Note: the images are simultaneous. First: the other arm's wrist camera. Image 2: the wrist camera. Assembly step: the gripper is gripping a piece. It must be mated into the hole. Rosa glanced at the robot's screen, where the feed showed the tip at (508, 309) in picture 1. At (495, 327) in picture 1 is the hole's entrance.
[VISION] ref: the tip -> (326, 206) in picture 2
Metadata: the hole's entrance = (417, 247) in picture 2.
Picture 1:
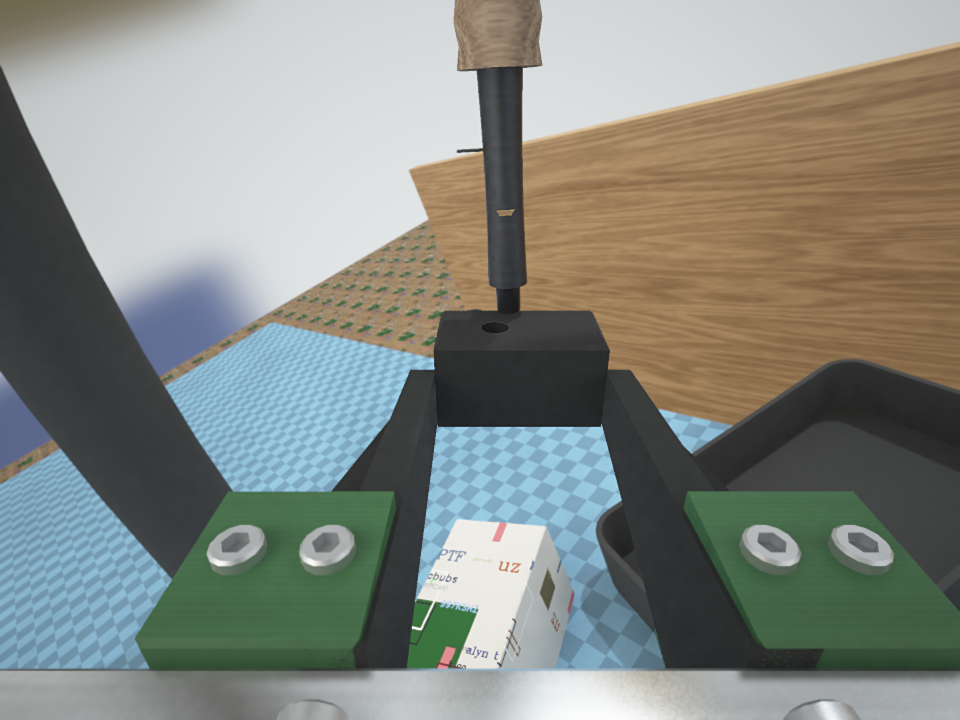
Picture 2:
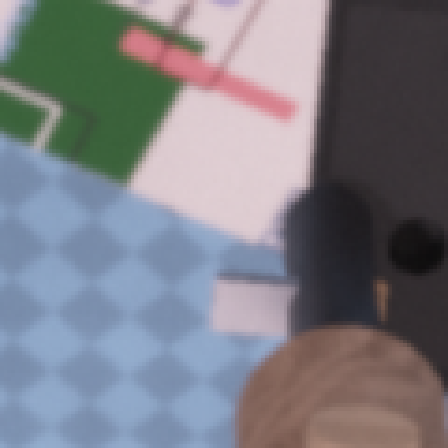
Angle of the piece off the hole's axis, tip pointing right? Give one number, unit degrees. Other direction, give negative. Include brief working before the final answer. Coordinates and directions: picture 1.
Tip at (508, 309)
30 mm back along its center line: (502, 138)
If it were straight, that would be at (511, 138)
The difference has a component of 9.7 px left
At about 6.13 px/mm, that's 9.7 / 6.13 = 1.6 mm
Its tail end leans asin(1.6 / 30) = 3° that way, so its tip points right
Answer: 3

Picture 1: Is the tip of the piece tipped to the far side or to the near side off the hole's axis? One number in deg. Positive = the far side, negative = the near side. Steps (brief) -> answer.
If it were straight, the piece would be seen about 68° from end-on
It's seen about 68° from end-on
Its tail end leans 68 - 68 = 0°
Answer: 0

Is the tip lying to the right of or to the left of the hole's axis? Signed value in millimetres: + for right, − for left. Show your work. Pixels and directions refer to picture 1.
Tip at (508, 309), hole at (495, 327)
Gap along the axis ≈ 0.3 mm
Pushed straight in, it lands at (508, 310)
Its miss has a component of 13.6 px right
Scale that way ≈ 5.45 px/mm
Offset = 13.6 / 5.45 = 2.5 mm
Answer: 2.5

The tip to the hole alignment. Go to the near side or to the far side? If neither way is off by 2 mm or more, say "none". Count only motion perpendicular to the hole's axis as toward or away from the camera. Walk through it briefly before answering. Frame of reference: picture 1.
Picture 1: tip at (508, 309), hole at (495, 327)
Picture 2: tip at (326, 206), hole at (417, 247)
Let g be the gap along the axis, d the offset away from picture 1's camera, and s the offset to the right in picture 1
s ≈ 2.5 mm
In picture 1 it looks 3.4 mm out along the axis: 0.91 g + 0.41 d - 0.01 s = 3.4
In picture 2 it looks -6.2 mm across the axis (right is positive): -0.92 d + 0.38 s = -6.2
Solving: g = 0.3 mm, d = 7.8 mm
Answer: Near side

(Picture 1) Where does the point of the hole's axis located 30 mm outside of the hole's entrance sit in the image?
(495, 144)

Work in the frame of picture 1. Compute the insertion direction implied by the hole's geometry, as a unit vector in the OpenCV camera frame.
[0.00, 0.88, 0.47]

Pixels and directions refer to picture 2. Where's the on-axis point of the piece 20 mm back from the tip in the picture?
(332, 303)

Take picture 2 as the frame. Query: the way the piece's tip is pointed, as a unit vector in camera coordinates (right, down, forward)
[0.02, -0.53, 0.85]

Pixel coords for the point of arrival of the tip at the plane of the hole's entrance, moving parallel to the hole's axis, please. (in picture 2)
(325, 205)
